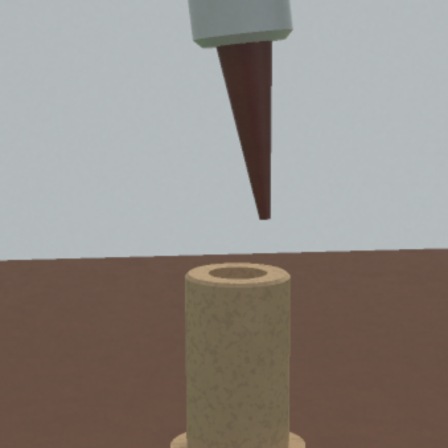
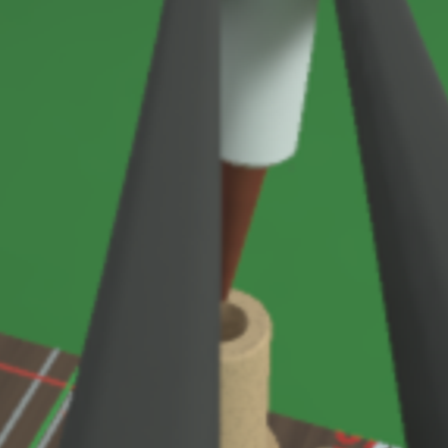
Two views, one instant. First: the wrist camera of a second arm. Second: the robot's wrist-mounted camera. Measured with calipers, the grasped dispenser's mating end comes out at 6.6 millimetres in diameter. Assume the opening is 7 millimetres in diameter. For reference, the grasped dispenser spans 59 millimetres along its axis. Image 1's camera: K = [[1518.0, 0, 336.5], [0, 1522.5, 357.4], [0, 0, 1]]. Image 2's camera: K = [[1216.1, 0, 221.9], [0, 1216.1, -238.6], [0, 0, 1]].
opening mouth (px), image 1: (237, 272)
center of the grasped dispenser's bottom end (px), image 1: (265, 219)
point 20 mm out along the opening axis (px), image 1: (237, 102)
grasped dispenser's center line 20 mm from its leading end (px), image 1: (244, 47)
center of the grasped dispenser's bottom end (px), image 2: (222, 298)
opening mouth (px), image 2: (220, 321)
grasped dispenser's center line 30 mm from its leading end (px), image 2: (256, 70)
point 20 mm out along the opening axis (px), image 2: (224, 185)
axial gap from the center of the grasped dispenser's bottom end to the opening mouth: 6.3 mm
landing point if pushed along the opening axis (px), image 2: (221, 341)
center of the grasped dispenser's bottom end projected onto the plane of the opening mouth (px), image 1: (264, 271)
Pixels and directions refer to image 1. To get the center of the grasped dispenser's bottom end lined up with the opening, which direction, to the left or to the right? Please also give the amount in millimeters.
left, 3.2 mm
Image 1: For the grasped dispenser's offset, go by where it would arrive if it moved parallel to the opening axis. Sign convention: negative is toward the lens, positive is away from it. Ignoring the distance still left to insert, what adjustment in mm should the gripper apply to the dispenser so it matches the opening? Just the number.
-0.6
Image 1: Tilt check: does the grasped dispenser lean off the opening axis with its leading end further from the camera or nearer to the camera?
nearer
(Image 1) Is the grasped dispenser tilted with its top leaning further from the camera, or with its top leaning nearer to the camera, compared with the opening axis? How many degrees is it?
further, 5°
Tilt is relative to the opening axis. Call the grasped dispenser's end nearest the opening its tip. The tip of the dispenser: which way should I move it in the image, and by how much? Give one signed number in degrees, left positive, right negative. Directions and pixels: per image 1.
7°
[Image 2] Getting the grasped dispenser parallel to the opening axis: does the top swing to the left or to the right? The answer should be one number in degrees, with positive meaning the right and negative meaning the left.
-6
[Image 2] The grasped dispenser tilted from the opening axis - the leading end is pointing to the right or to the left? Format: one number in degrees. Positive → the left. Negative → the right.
6
